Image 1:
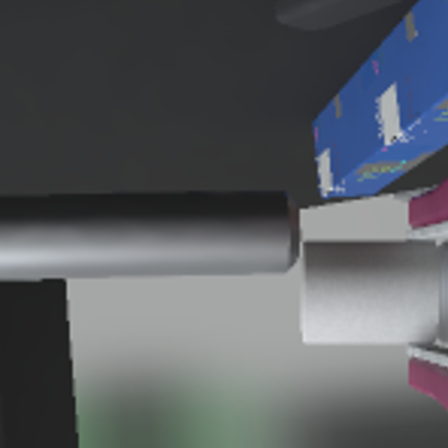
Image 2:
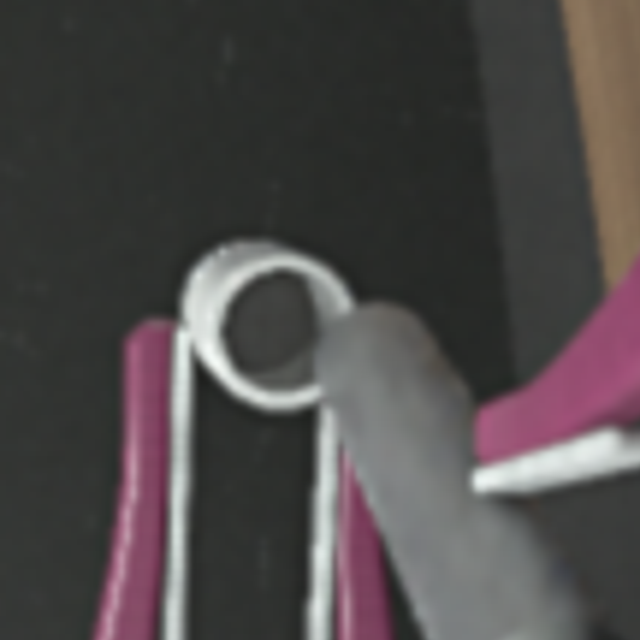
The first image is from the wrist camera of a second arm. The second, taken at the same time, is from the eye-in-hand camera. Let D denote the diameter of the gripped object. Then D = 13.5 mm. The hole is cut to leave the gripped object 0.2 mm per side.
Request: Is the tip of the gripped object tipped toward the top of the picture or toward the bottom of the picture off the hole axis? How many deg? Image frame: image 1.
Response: 1 deg up

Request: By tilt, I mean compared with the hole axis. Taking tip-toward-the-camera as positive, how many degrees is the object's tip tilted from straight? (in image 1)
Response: -11 degrees

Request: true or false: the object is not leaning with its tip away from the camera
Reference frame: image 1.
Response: false

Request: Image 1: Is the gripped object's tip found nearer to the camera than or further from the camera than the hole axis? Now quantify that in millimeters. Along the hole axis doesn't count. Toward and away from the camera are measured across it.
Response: 3 mm nearer

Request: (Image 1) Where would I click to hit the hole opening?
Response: x=303, y=292

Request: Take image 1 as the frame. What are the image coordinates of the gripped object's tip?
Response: x=296, y=231

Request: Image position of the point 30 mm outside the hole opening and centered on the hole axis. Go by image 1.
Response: x=122, y=291

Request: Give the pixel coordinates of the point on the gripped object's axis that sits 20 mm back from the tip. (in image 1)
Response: x=171, y=234

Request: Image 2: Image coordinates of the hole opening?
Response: x=283, y=331

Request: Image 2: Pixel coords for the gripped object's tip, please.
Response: x=372, y=358

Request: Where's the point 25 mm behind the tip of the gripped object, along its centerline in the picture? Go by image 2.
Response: x=412, y=431

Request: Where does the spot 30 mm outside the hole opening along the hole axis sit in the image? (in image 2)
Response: x=329, y=361

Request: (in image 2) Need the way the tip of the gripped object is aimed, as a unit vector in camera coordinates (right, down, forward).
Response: [-0.03, -0.38, 0.93]

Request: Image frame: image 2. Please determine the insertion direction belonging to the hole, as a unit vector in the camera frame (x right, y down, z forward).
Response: [-0.05, -0.20, 0.98]

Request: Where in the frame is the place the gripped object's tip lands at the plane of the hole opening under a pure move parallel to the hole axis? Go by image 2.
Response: x=370, y=357

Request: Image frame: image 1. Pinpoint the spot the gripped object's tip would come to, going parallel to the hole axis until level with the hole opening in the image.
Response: x=302, y=231

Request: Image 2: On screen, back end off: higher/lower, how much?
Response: Lower, 11°

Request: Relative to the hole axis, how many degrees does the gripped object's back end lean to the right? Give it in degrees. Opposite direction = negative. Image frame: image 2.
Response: -1
